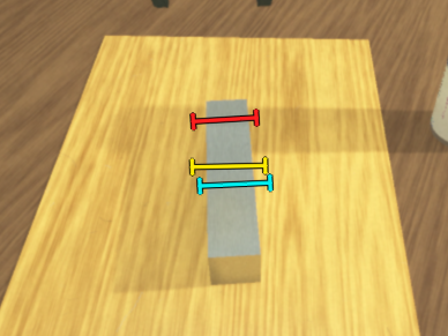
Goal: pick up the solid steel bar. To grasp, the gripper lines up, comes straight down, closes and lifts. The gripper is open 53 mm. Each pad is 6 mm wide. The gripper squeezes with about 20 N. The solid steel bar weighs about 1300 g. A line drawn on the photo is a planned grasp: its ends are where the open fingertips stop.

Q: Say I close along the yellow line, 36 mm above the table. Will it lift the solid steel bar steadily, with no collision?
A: No
